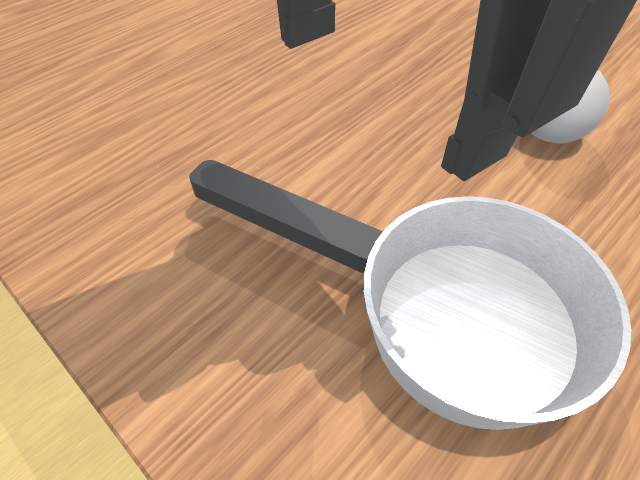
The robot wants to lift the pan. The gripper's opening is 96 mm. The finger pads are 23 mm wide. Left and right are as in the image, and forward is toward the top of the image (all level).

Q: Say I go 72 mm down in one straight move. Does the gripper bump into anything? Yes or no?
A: No
